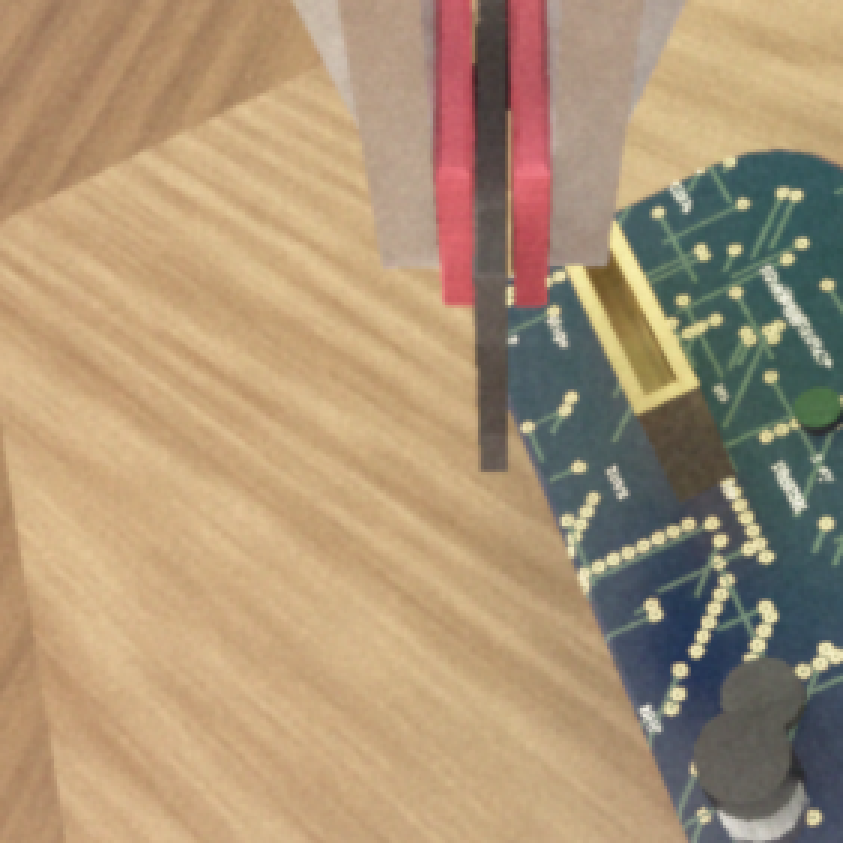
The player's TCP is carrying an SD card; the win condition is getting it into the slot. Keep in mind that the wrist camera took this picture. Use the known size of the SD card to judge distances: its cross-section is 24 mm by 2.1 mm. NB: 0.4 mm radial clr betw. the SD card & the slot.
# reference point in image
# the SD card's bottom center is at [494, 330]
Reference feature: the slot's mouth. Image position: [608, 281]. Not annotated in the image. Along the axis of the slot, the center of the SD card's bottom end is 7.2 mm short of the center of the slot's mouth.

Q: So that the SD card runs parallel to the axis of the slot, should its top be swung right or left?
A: Left
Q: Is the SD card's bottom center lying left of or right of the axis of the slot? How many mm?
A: 10.0 mm left
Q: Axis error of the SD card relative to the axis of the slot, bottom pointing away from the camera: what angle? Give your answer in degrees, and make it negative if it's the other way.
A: 17
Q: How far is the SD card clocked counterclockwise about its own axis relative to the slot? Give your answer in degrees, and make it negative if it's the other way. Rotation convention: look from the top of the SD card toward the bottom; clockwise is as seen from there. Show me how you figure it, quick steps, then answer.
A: Across its bottom, its midline runs from [481, 330] to [508, 330]
Matched to the slot, that would run from [482, 334] to [507, 326]
So it's rolled about 20° clockwise
Answer: -20
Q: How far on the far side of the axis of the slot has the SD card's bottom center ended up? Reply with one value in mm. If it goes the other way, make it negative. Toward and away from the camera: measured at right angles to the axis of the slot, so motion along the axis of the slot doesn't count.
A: -5.5
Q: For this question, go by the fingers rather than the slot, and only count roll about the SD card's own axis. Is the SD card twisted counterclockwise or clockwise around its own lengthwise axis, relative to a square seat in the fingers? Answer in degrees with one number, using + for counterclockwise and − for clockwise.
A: -1
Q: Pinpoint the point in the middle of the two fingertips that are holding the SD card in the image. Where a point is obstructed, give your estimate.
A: [493, 198]
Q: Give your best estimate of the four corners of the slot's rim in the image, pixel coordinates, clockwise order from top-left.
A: [546, 192], [576, 178], [678, 380], [644, 395]
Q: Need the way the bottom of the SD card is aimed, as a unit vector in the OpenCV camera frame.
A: [0.01, 0.43, 0.90]
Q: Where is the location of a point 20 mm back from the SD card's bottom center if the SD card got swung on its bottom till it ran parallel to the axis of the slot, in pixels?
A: [403, 166]
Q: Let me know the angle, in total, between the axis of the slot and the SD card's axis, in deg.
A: 22
